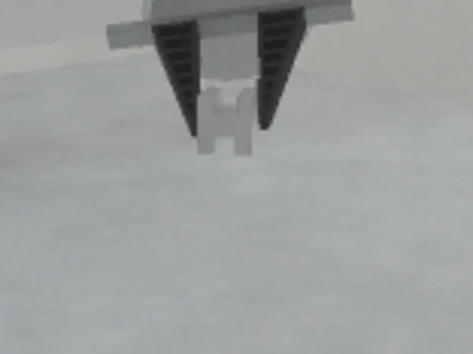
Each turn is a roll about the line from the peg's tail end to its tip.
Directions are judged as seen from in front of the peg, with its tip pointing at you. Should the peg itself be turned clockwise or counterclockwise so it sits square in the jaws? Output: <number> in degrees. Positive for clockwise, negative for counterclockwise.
-8
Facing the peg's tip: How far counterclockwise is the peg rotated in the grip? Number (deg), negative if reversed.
-8
